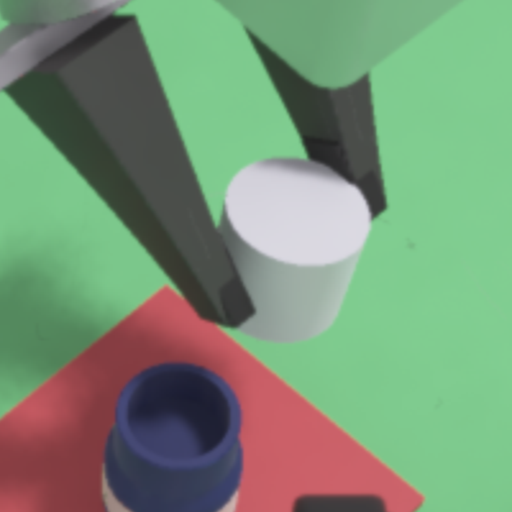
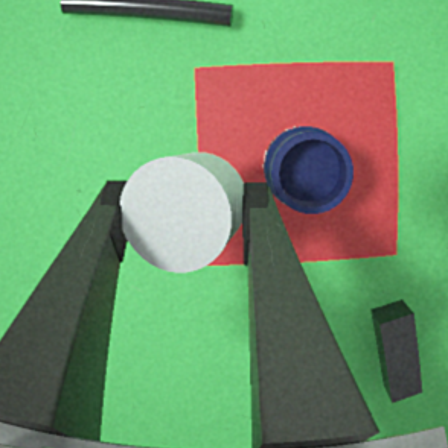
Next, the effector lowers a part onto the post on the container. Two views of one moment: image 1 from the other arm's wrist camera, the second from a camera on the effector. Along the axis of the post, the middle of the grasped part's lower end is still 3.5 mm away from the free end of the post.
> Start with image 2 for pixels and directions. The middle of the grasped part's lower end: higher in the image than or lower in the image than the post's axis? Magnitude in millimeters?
9.0 mm lower
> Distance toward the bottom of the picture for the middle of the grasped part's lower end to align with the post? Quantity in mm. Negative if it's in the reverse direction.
-9.0
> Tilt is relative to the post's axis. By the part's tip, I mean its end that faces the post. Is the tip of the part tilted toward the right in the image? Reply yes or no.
yes
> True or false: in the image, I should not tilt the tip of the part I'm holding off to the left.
False
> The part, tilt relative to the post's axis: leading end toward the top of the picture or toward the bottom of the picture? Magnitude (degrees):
0 degrees
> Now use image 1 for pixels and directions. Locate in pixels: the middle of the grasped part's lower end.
[272, 289]
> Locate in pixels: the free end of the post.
[178, 414]
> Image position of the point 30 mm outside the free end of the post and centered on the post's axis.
[187, 342]
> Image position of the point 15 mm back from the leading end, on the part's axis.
[286, 247]
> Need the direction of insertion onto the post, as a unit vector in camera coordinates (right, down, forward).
[-0.02, 0.51, 0.86]
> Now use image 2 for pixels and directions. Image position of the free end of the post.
[313, 173]
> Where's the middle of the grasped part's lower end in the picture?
[199, 200]
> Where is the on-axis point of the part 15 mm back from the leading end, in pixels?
[186, 208]
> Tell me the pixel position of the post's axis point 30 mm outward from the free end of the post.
[328, 184]
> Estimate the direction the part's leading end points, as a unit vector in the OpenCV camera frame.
[0.17, -0.07, 0.98]
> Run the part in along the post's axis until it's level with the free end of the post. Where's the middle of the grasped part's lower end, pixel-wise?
[201, 198]
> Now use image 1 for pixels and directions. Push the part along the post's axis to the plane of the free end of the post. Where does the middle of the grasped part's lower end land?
[271, 297]
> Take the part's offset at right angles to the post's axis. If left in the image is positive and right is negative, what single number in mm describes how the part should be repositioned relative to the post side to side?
+17.2 mm
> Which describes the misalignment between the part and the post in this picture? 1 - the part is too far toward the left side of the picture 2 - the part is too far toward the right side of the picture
2
